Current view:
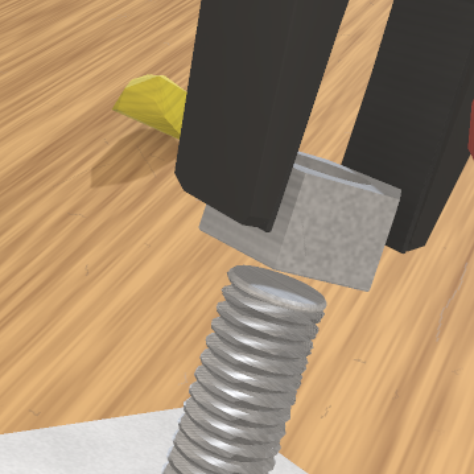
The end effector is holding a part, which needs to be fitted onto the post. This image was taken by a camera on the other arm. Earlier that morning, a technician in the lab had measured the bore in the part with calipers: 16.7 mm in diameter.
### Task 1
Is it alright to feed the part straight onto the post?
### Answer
Yes. It's lined up and straight, so push it straight on.
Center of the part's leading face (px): [289, 252]
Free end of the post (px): [278, 284]
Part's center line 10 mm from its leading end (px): [310, 188]
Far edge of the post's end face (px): [282, 273]
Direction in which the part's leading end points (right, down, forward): [-0.31, 0.95, 0.01]
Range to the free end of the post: 13.5 cm
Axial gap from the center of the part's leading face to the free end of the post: 5 mm
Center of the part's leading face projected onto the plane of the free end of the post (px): [278, 283]
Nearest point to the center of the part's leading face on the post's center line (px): [289, 252]
